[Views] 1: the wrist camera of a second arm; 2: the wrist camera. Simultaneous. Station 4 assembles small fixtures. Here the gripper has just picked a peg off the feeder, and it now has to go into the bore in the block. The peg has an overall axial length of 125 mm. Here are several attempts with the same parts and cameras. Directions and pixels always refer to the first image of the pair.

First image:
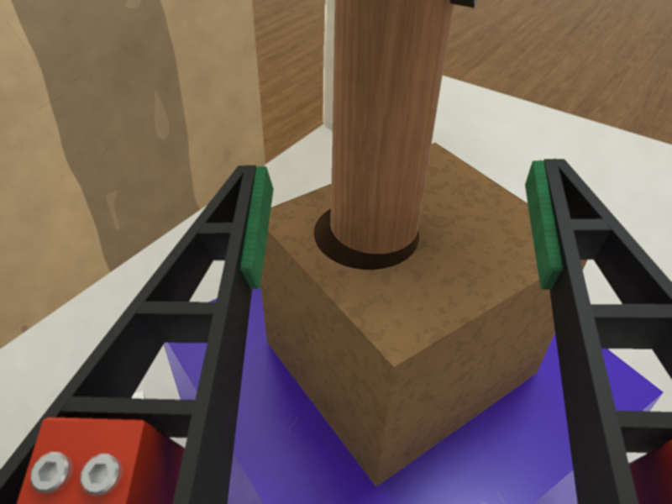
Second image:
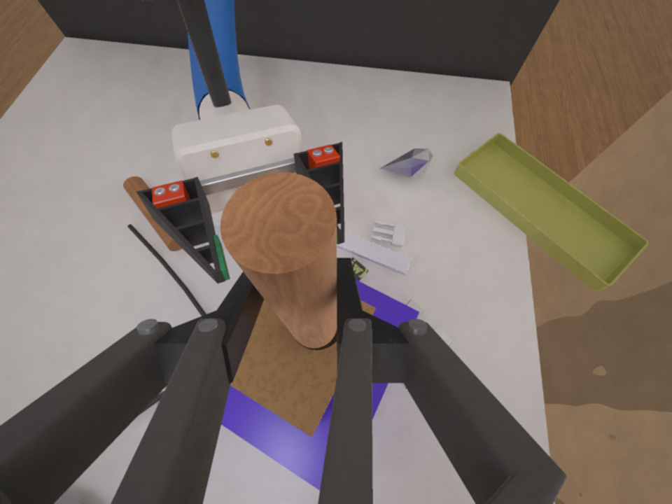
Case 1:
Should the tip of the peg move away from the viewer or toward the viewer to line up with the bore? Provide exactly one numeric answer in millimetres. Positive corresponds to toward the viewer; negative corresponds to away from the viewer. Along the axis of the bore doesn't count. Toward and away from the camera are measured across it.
1.3

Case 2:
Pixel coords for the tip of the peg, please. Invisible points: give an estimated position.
[374, 223]

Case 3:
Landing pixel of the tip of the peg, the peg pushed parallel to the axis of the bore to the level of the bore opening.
[373, 230]

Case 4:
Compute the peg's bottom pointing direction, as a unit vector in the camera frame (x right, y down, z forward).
[-0.02, 0.73, 0.68]

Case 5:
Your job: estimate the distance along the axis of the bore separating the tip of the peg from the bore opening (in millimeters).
2.7 mm

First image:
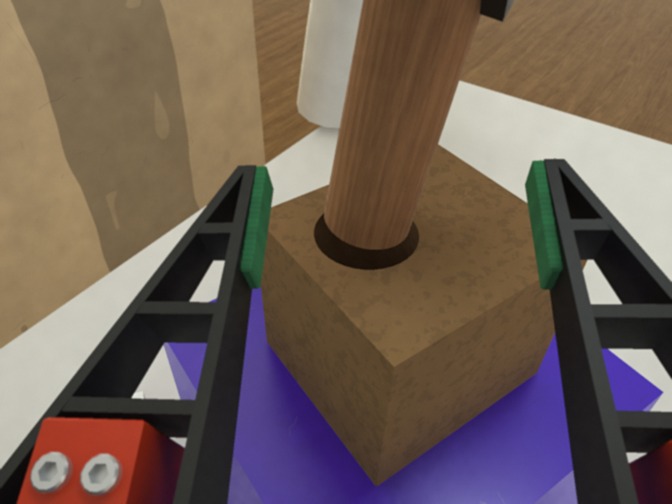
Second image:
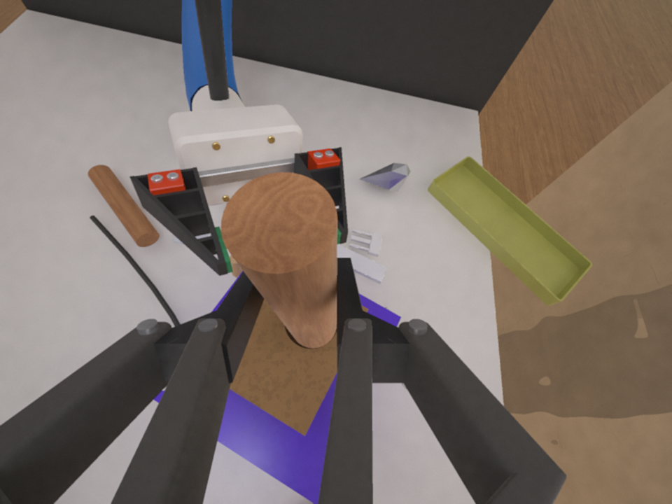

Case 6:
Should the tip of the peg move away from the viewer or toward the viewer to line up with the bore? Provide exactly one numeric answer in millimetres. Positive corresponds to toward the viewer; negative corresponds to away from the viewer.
3.1

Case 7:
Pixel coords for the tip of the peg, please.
[367, 218]

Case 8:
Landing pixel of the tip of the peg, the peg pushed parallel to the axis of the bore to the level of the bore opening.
[366, 226]

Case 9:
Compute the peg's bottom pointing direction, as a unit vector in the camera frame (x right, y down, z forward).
[-0.15, 0.70, 0.69]

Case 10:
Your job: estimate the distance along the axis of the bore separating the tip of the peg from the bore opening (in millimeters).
3.1 mm
